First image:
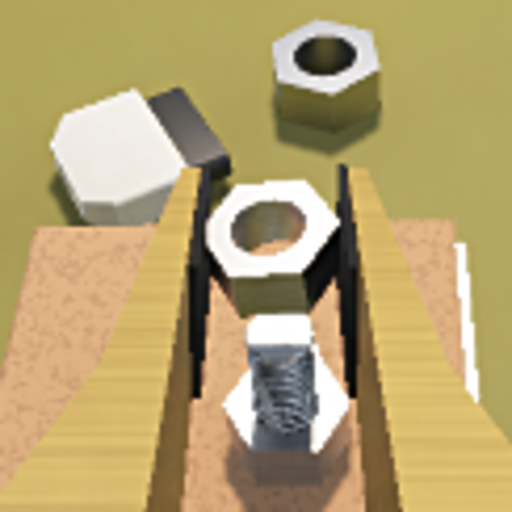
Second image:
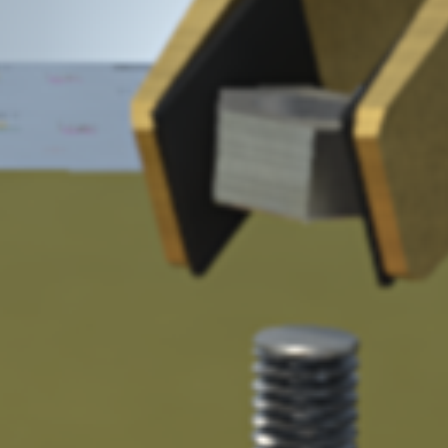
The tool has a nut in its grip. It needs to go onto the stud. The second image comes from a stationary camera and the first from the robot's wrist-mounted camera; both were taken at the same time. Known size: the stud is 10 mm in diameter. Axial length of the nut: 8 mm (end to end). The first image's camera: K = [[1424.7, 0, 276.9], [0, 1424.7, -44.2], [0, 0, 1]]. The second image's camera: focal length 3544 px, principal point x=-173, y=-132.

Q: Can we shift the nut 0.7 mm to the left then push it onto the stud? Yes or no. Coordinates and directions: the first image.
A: No. Tilt the nut's rear end 4 deg to the right, pivoting on its leading end. Then make that move, and slide it straight on.
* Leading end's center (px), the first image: x=277, y=270
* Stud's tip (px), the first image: x=279, y=333
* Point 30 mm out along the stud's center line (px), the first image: x=263, y=180
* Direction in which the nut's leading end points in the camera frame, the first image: [0.15, 0.80, 0.58]
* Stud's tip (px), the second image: x=306, y=337
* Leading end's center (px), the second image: x=301, y=198
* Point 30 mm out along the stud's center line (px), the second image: x=311, y=13
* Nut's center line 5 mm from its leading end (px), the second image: x=306, y=145
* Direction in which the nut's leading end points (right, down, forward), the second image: [-0.07, 0.99, 0.15]
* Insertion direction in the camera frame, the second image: [0.00, 0.99, 0.10]
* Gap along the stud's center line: 12.9 mm
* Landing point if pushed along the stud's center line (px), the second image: x=299, y=336
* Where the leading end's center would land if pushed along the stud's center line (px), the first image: x=284, y=332

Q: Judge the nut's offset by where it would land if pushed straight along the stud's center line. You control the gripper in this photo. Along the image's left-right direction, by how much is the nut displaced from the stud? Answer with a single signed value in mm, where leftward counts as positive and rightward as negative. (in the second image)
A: +0.6 mm

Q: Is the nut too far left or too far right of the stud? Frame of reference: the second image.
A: left

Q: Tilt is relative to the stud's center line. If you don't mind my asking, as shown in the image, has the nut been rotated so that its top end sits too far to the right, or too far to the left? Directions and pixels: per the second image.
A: Its top end sits 4° too far to the right.

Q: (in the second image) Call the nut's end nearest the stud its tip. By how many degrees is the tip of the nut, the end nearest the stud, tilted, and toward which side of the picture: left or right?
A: 4° to the left
